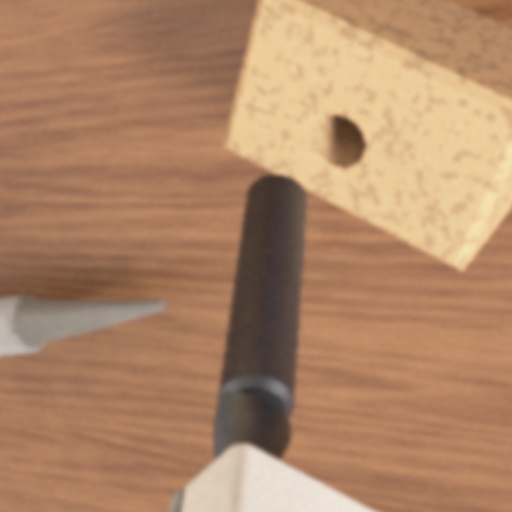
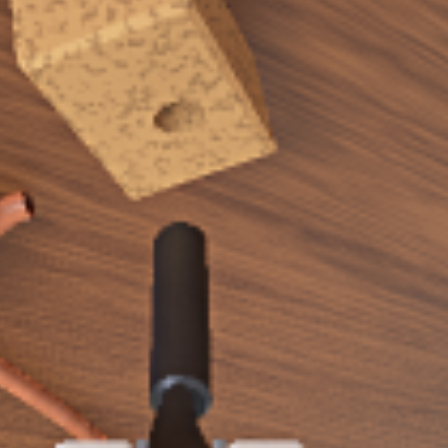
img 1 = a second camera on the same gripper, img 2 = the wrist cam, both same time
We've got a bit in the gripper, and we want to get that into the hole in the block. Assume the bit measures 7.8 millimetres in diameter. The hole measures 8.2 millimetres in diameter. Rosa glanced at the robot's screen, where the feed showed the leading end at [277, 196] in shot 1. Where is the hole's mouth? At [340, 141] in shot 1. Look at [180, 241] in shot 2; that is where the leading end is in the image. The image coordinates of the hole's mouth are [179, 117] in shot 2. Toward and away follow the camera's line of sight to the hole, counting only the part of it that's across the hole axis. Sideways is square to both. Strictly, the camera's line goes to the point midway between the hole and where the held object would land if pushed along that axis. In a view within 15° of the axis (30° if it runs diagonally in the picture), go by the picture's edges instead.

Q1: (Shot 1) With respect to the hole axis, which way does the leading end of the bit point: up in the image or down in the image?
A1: up

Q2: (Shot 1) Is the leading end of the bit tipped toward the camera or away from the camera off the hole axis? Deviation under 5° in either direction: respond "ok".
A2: away

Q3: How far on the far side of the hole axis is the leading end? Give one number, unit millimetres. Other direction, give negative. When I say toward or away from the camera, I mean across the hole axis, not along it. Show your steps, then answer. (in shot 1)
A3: Shot 1: leading end at [277, 196], hole at [340, 141]
Shot 2: leading end at [180, 241], hole at [179, 117]
Let g be the gap along the axis, d the offset away from shot 1's camera, and s the offset downward in shot 1
s ≈ 0.2 mm
In shot 1 it looks 10.3 mm out along the axis: 0.55 g + 0.83 d = 10.3
In shot 2 it looks 18.1 mm out along the axis: 0.78 g + 0.15 d - 0.6 s = 18.1
Solving: g = 24.0 mm, d = -3.5 mm
Answer: -3.5
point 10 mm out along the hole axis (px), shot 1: [308, 167]
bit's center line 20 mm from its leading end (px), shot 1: [266, 299]
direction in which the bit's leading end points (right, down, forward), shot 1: [0.08, -0.67, 0.74]
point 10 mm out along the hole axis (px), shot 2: [189, 166]
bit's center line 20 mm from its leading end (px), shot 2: [180, 322]
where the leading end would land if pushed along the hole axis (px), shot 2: [157, 117]
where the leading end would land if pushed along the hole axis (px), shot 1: [356, 129]

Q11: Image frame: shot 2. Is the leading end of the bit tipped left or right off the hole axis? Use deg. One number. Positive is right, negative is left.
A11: 5
